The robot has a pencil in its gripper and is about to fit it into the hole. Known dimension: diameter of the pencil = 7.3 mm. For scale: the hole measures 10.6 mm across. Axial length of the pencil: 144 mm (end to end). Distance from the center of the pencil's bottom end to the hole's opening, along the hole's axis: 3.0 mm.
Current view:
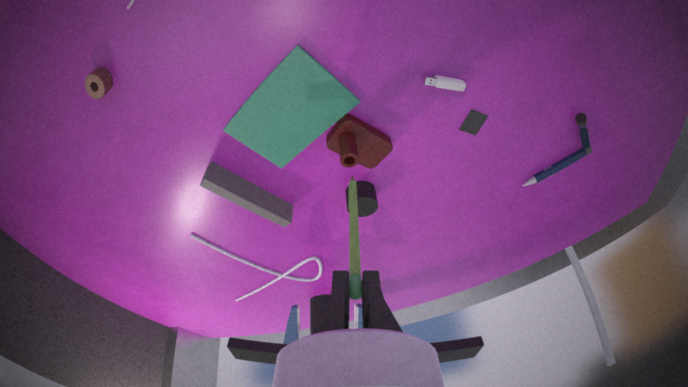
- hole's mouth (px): x=349, y=160
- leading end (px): x=352, y=175
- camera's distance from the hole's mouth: 25.6 cm
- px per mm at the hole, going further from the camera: 0.8
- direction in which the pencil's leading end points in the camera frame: [0.01, -0.52, 0.86]
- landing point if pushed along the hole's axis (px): x=352, y=173
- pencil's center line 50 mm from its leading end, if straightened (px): x=357, y=216
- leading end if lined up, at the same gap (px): x=349, y=162
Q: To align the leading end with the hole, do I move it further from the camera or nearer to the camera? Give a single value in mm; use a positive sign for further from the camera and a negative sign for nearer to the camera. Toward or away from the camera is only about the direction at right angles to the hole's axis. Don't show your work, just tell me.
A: -16
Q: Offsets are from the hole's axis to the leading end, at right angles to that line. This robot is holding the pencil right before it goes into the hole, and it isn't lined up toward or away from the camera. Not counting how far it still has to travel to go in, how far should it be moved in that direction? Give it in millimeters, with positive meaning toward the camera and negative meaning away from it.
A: +16 mm
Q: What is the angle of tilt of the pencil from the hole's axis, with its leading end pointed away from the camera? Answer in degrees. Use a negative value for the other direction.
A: 17
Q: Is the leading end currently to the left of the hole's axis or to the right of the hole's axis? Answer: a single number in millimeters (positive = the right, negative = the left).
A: 1
